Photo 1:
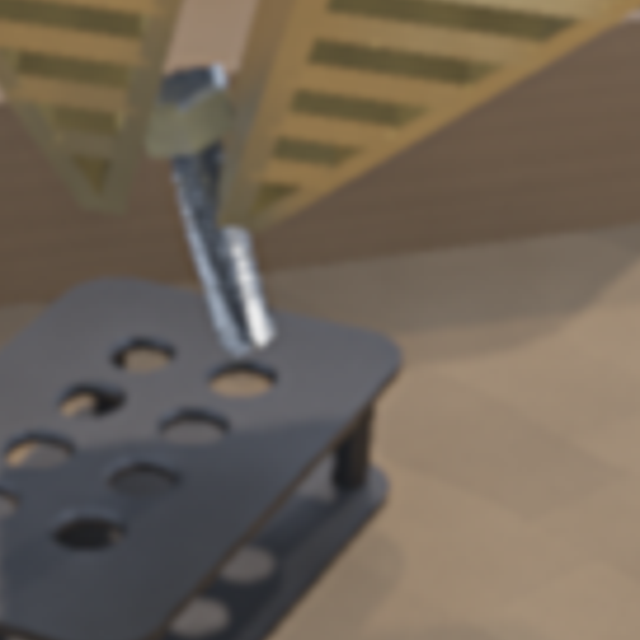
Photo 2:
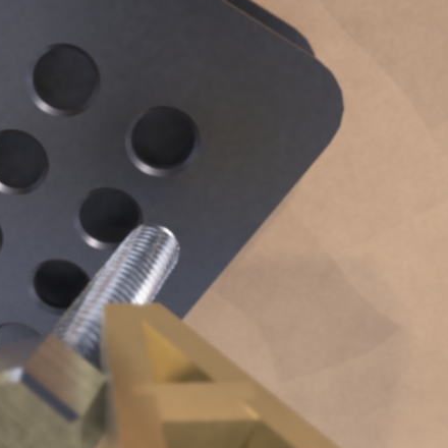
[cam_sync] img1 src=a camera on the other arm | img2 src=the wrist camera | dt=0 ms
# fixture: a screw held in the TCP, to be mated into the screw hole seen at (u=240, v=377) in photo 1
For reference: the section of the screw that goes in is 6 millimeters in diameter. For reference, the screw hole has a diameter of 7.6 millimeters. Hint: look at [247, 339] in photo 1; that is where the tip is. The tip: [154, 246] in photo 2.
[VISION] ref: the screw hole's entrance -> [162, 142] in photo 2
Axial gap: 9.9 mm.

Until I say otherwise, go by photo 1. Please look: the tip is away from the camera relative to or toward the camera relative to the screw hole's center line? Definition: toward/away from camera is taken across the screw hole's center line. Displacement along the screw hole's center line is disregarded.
Toward

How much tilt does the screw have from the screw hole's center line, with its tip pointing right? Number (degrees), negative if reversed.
15.7

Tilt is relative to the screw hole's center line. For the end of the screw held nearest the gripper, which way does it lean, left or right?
left
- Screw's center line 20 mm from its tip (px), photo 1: [204, 183]
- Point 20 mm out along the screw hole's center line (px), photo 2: [155, 214]
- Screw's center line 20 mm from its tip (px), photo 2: [82, 346]
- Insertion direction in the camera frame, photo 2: [0.18, -0.40, 0.90]
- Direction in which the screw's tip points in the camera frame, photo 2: [0.44, -0.37, 0.82]
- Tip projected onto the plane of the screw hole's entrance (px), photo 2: [157, 208]
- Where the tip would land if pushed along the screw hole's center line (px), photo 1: [244, 414]

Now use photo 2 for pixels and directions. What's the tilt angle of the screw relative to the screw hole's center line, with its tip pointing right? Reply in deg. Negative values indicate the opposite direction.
15.7

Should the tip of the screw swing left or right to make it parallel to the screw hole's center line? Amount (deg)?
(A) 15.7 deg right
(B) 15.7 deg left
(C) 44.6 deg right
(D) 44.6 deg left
B
